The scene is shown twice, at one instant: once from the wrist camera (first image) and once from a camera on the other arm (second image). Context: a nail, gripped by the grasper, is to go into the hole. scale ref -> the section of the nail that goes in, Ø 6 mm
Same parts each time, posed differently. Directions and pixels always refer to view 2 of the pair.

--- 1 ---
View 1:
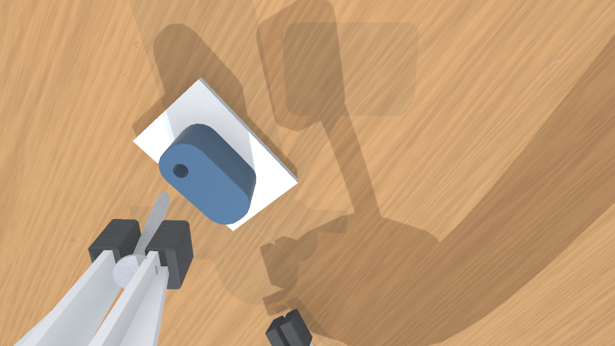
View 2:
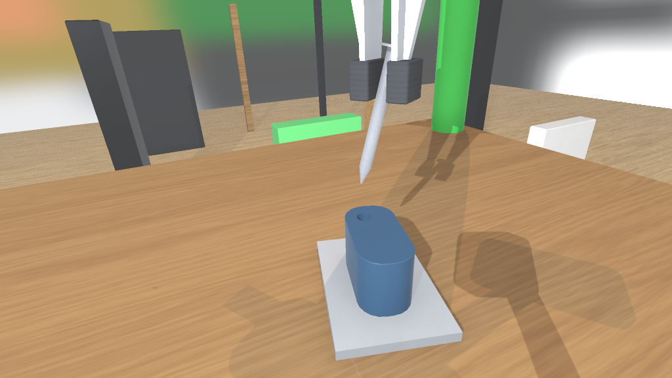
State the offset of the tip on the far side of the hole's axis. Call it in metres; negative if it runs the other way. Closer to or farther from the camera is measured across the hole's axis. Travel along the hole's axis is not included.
-0.001
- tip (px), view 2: (361,183)
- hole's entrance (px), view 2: (364,216)
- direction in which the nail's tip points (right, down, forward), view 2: [-0.19, 0.88, 0.43]
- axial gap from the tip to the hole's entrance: 0.020 m

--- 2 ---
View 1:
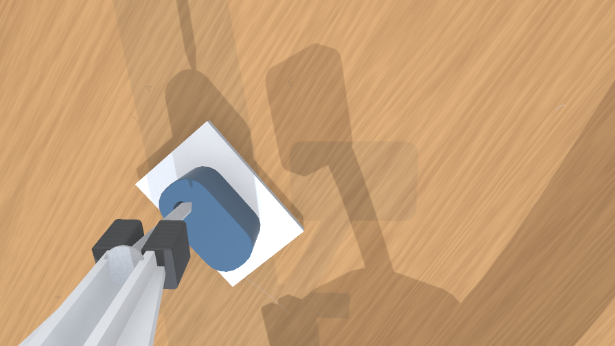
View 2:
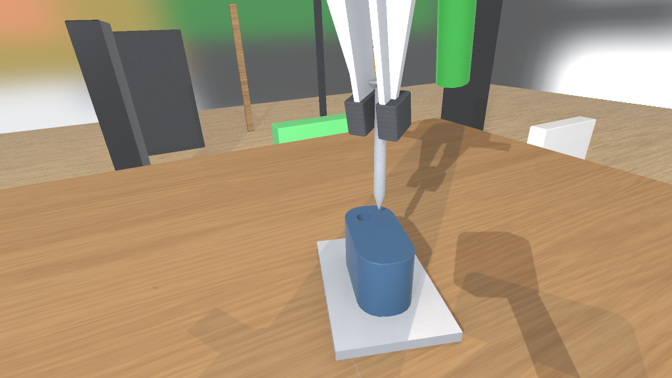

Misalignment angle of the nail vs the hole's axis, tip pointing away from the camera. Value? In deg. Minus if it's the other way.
0

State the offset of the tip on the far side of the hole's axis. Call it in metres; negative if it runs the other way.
0.001
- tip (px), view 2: (379,208)
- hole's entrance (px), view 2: (364,216)
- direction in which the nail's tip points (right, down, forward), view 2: [0.04, 0.91, 0.42]
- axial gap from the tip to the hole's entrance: 0.004 m

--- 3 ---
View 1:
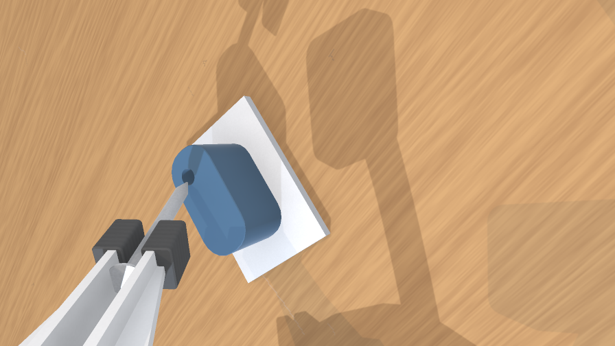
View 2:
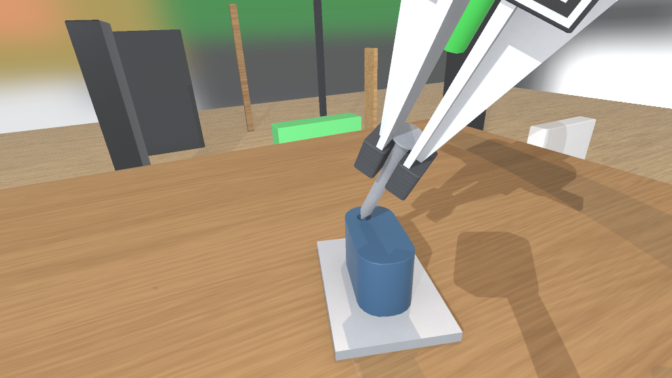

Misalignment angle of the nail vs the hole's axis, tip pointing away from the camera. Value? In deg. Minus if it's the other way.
31

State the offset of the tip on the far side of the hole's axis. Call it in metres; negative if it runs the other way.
-0.002
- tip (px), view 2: (361,218)
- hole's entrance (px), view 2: (364,216)
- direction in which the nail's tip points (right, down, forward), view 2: [-0.20, 0.54, 0.82]
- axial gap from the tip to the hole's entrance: 0.000 m

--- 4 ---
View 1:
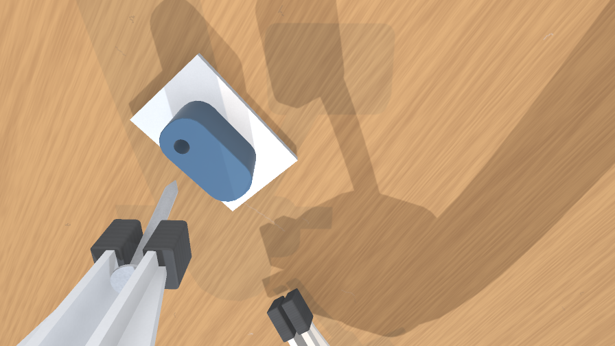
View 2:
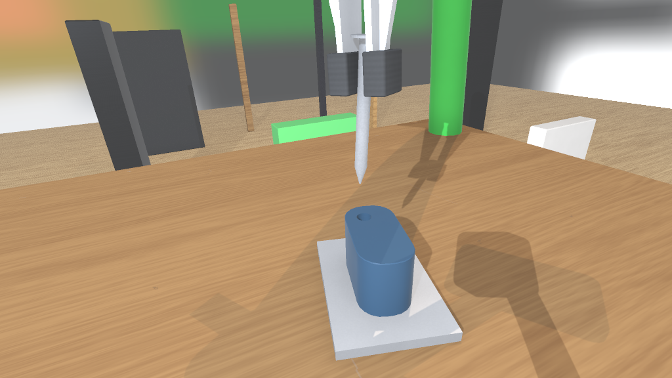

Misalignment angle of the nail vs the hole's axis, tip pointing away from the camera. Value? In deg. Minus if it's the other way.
2

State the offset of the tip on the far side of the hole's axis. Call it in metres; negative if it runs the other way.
-0.008
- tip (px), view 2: (360,183)
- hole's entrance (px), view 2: (364,216)
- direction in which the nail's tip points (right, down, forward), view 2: [-0.01, 0.89, 0.46]
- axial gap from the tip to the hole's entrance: 0.023 m

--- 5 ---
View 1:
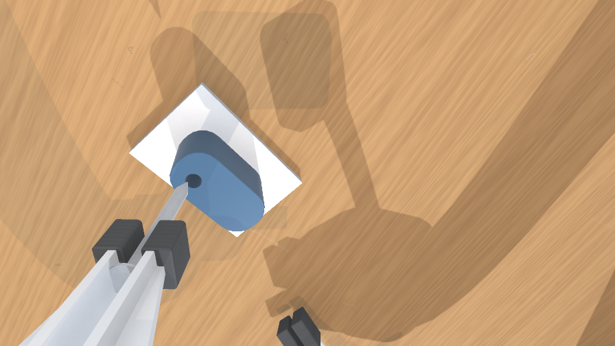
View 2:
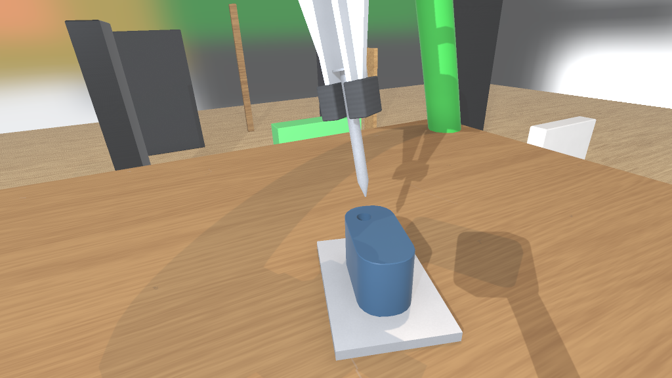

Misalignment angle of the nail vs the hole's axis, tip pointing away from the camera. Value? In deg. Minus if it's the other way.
-5

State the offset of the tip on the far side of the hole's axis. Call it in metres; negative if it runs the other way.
0.005
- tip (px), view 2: (365,196)
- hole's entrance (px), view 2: (364,216)
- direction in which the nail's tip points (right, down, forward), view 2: [0.18, 0.93, 0.32]
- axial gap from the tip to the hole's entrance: 0.010 m
